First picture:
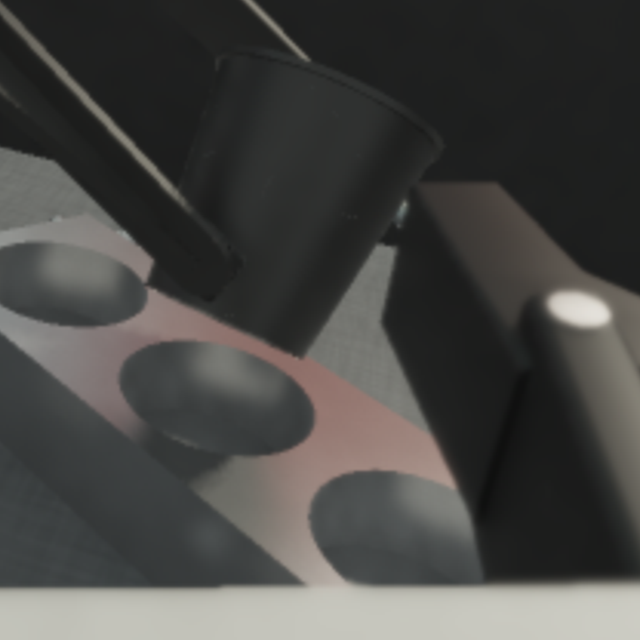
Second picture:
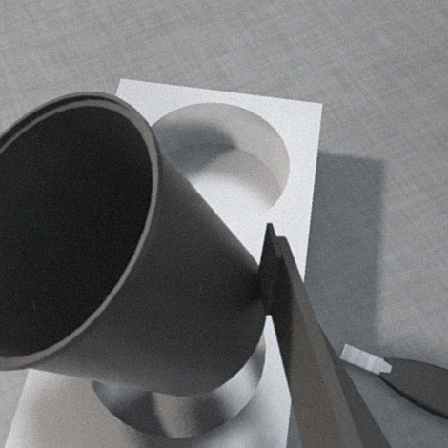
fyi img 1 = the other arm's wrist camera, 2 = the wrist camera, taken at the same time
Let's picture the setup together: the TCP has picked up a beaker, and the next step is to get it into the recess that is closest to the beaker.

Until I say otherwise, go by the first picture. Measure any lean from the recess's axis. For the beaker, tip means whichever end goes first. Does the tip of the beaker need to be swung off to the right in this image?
Yes.
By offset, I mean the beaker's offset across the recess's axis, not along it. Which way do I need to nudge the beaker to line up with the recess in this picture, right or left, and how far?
Right, 3.1 mm
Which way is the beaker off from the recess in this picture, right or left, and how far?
Left, 3.1 mm
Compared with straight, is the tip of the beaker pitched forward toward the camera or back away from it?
The tip is pitched forward toward the camera.
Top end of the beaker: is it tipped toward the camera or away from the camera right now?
away
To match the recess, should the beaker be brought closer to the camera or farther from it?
Farther
